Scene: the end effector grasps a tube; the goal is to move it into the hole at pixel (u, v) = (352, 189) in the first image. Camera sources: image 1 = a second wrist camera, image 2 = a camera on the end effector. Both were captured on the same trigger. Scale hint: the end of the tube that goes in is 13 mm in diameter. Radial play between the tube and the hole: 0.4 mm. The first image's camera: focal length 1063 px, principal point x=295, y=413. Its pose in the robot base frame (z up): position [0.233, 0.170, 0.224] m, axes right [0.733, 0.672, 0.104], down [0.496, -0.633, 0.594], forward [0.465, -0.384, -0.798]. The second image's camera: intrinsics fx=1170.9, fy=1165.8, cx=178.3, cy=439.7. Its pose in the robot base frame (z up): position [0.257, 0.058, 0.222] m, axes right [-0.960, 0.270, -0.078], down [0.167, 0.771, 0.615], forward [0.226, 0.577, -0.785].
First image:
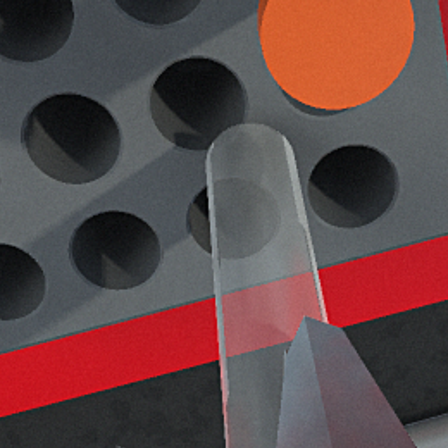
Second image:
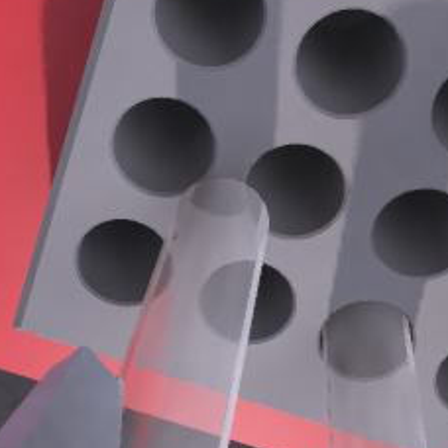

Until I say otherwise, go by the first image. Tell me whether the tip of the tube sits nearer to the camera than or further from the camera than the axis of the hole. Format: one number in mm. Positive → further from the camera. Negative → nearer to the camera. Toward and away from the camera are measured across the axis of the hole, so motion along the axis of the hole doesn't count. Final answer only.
-10.6

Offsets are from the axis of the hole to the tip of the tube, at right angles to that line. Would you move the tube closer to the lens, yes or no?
No

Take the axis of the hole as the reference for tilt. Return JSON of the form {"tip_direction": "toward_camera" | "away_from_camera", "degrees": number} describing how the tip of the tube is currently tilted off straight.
{"tip_direction": "toward_camera", "degrees": 4}

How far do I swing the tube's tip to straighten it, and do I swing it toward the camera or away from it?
4°, away from the camera

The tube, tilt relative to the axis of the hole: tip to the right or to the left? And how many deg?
1 degree right
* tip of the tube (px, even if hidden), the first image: x=250, y=161
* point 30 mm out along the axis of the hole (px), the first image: x=385, y=285
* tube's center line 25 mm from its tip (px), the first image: x=262, y=253
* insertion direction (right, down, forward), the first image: [-0.10, -0.59, 0.80]
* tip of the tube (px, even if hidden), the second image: x=222, y=218
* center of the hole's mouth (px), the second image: x=123, y=263
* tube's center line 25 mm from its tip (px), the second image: x=199, y=305
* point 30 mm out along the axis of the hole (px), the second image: x=96, y=381
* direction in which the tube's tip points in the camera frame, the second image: [0.14, -0.57, 0.81]
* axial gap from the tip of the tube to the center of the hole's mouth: 4.0 mm
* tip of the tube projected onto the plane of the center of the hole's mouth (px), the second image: x=223, y=205
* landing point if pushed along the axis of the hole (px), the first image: x=248, y=150

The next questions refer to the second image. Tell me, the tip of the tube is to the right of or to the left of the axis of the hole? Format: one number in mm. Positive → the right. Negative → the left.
12.6

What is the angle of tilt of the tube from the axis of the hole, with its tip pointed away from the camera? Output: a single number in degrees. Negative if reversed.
2

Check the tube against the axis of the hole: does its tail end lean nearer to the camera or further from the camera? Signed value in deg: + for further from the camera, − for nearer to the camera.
-2

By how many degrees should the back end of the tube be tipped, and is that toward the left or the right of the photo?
4°, toward the right.

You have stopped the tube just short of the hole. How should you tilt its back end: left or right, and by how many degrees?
Right, 4°
